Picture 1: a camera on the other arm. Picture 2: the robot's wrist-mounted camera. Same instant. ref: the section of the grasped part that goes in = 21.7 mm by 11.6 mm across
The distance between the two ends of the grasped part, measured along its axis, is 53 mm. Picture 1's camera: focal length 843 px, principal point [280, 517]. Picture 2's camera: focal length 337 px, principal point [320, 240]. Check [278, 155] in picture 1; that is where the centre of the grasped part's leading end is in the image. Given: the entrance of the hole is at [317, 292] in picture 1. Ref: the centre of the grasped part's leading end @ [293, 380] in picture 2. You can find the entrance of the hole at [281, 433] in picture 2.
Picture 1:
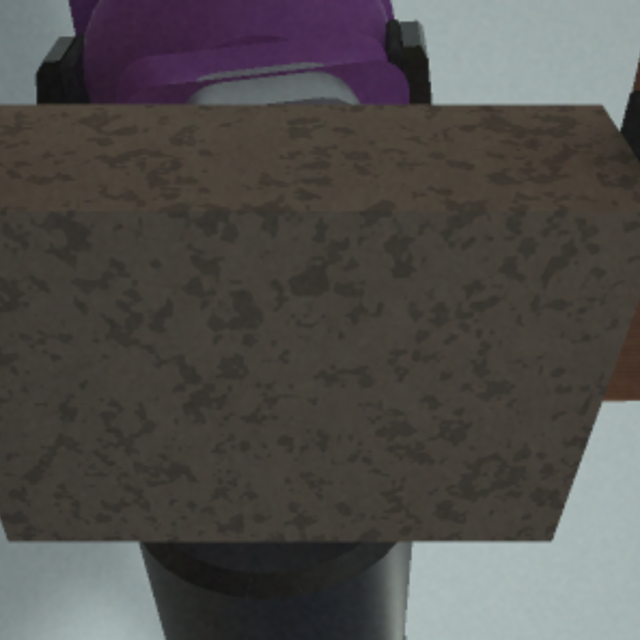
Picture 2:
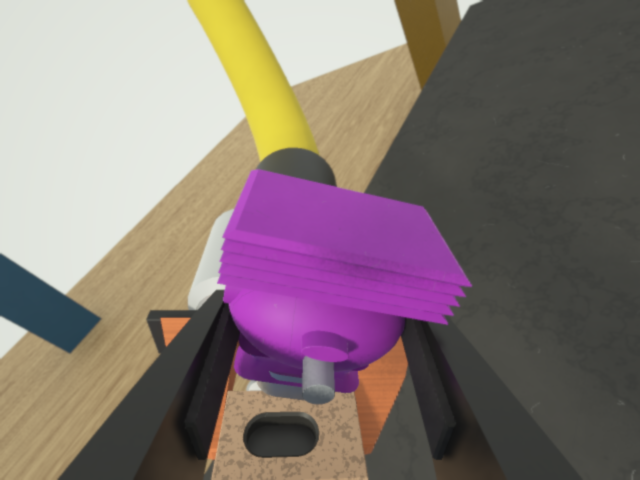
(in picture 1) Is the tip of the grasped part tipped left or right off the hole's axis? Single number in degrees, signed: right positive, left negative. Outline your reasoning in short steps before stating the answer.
Tip at [278, 155]
50 mm back along its center line: [218, 13]
If it were straight, that would be at [278, 7]
The difference has a component of 60.8 px left
At about 6.68 px/mm, that's 60.8 / 6.68 = 9.1 mm
Its back end leans asin(9.1 / 50) = 10° that way, so its tip points right
=> +10
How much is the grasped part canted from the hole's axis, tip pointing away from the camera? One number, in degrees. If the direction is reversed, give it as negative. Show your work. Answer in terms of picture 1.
Tip at [278, 155]
50 mm back along its center line: [218, 13]
If it were straight, that would be at [278, 7]
The difference has a component of 1.9 px away from the camera
At about 7.49 px/mm, that's 1.9 / 7.49 = 0.3 mm
Its back end leans asin(0.3 / 50) = 0° that way
=> 0
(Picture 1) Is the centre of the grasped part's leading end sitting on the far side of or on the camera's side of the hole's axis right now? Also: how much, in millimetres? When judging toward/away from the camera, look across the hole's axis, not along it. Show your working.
Tip at [278, 155], hole at [317, 292]
Gap along the axis ≈ 29.1 mm
Pushed straight in, it lands at [278, 305]
Its miss has a component of 11.0 px away from the camera
Scale that way ≈ 10.15 px/mm
Offset = 11.0 / 10.15 = 1.1 mm
=> 1.1 mm to the far side
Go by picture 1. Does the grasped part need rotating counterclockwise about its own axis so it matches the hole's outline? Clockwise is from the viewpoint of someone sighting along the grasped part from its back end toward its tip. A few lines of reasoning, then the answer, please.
Across its tip, its midline runs from [186, 166] to [368, 143]
Matched to the hole, that would run from [186, 162] to [368, 147]
So it's rolled about 3° clockwise
=> yes
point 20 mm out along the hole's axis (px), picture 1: [311, 183]
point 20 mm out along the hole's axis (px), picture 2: [281, 396]
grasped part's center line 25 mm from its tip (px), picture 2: [314, 316]
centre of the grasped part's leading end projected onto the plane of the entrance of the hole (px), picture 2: [291, 436]
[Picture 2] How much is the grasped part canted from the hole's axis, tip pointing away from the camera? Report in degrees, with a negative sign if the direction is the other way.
+1
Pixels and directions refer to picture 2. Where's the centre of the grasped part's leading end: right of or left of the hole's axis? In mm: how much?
3.3 mm right
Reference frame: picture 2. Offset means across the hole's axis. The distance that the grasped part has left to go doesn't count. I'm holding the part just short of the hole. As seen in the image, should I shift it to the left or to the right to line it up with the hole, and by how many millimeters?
To the left, 3.3 mm
